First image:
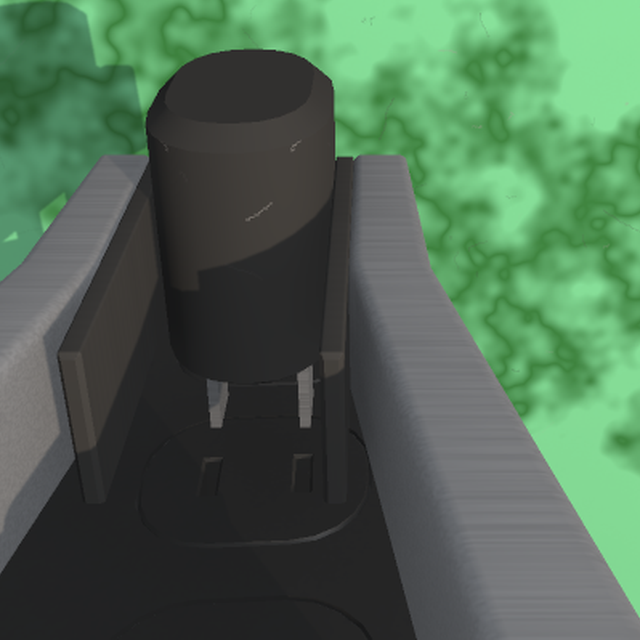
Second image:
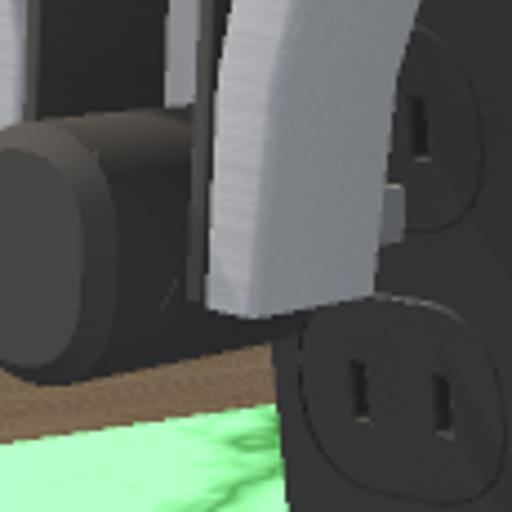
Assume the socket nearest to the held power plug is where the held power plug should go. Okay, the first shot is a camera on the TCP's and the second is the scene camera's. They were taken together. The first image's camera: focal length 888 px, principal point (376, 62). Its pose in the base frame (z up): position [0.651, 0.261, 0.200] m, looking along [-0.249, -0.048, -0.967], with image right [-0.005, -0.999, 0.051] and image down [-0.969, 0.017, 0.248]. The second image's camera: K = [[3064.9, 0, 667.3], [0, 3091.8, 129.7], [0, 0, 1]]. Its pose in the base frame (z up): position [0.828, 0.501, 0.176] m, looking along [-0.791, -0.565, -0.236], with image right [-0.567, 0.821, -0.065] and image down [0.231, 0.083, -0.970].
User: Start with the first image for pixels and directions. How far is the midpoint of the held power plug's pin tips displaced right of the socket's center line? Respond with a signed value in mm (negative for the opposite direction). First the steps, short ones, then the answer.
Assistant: Tip at (263, 412), socket at (256, 474)
Gap along the axis ≈ 3.5 mm
Pushed straight in, it lands at (264, 433)
Its miss has a component of 9.8 px right
Scale that way ≈ 7.11 px/mm
Offset = 9.8 / 7.11 = 1.4 mm
So: 1.4
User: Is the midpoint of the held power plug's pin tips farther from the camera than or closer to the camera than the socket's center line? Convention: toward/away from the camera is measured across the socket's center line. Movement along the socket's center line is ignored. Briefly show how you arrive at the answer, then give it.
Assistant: The first image: tip at (263, 412), socket at (256, 474)
The second image: tip at (359, 204), socket at (375, 124)
Let g be the gap along the axis, d the offset away from the first image's camera, and s the offset to the right in the first image
s ≈ 1.4 mm
In the first image it looks 8.1 mm out along the axis: 0.78 g + 0.63 d = 8.1
In the second image it looks 8.0 mm across the axis (down is positive): 0.97 d - 0.23 s = 8.0
Solving: g = 3.5 mm, d = 8.6 mm
So: Farther
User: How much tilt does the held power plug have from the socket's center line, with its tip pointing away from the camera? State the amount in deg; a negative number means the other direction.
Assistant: 9
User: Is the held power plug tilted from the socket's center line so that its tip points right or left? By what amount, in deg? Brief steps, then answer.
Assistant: Tip at (263, 412)
50 mm back along its center line: (243, 104)
If it were straight, that would be at (249, 83)
The difference has a component of 7.4 px left
At about 7.88 px/mm, that's 7.4 / 7.88 = 0.9 mm
Its tail end leans asin(0.9 / 50) = 1° that way, so its tip points right
So: Right, 1 degree
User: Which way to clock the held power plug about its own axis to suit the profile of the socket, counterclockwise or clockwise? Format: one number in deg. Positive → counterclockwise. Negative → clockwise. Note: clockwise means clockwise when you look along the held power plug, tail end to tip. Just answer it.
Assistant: 3
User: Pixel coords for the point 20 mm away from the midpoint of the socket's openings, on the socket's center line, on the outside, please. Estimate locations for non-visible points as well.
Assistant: (250, 345)
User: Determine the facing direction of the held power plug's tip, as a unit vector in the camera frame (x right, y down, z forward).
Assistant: [0.00, 0.92, 0.39]
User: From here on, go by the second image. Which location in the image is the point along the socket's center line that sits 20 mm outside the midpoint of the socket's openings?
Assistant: (259, 165)
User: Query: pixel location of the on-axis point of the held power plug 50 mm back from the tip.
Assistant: (41, 254)
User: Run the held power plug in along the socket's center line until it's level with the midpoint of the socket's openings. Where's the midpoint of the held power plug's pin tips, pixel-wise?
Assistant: (378, 196)
